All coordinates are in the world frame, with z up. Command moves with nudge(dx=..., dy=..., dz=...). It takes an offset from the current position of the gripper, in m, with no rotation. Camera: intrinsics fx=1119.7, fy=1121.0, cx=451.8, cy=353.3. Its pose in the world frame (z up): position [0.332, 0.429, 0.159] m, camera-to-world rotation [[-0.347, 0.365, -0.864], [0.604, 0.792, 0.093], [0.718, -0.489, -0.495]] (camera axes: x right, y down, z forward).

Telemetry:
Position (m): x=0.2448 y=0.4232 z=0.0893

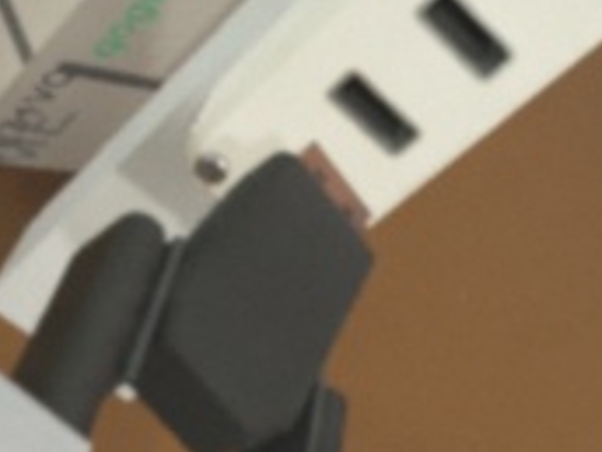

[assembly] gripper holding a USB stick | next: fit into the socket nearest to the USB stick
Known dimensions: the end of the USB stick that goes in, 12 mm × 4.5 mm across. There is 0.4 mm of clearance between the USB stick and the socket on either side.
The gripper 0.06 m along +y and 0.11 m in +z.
nudge(dx=0.0000, dy=0.0600, dz=0.1100)
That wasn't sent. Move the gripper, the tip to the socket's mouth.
nudge(dx=-0.0203, dy=-0.0058, dz=0.0009)
